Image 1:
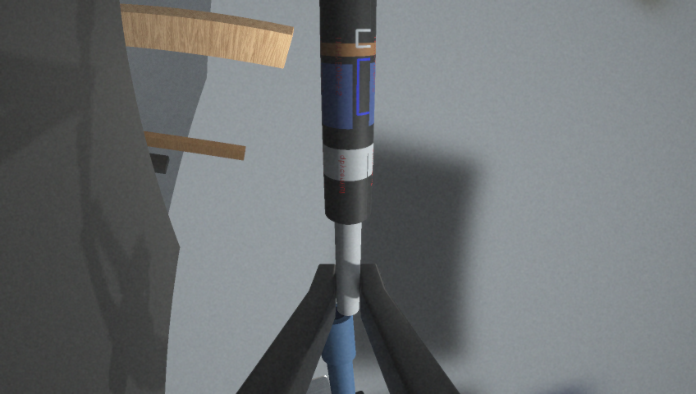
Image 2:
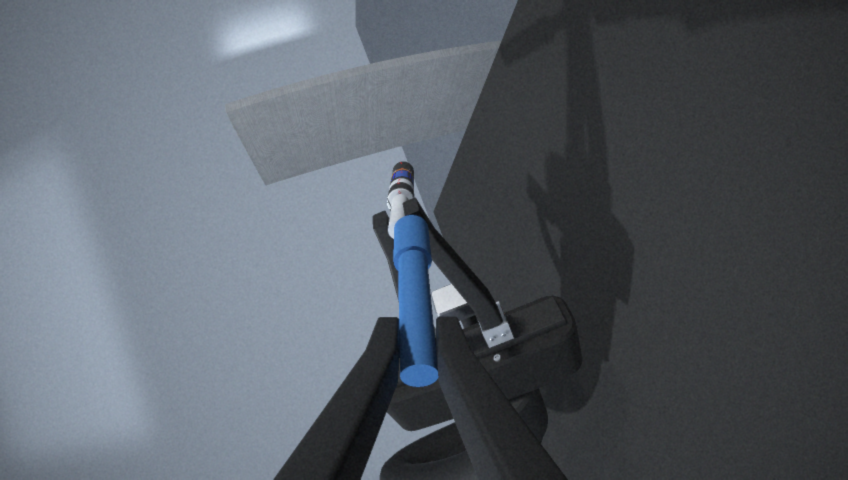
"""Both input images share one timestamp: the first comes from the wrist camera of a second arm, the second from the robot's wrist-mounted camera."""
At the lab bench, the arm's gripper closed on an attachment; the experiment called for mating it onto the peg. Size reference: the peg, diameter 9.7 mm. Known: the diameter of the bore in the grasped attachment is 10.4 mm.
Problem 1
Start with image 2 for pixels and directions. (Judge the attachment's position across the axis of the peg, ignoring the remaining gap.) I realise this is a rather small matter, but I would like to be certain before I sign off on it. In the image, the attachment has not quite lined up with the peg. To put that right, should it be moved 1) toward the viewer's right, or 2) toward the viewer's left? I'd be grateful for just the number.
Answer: 2
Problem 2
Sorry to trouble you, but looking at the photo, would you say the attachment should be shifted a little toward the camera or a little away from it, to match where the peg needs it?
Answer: away
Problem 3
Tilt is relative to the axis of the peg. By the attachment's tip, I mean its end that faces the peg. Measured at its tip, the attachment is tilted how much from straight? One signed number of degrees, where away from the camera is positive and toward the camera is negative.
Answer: -14°
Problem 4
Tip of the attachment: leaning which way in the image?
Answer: Left
